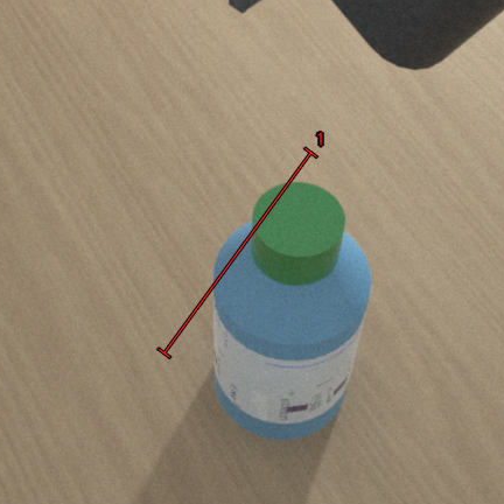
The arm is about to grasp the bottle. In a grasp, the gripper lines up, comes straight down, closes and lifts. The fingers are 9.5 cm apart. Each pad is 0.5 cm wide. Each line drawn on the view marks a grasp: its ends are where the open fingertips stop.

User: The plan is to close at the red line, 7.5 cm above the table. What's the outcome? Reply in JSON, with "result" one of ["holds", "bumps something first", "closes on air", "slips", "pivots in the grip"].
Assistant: {"result": "slips"}
